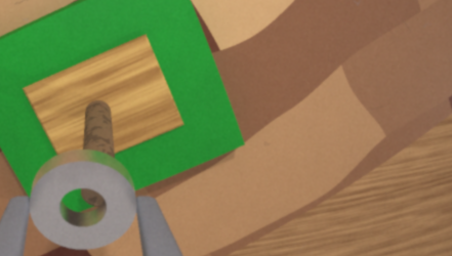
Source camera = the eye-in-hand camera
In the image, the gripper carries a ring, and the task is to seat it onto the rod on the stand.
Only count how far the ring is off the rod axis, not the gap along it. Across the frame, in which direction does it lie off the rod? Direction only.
left
